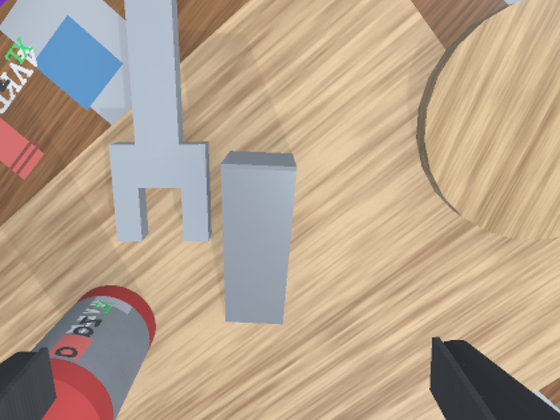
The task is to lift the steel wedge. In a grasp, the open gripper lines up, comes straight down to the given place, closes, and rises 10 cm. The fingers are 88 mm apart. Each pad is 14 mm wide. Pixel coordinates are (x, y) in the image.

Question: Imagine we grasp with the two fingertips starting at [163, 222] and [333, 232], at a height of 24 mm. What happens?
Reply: It's held firmly, and lifts cleanly.
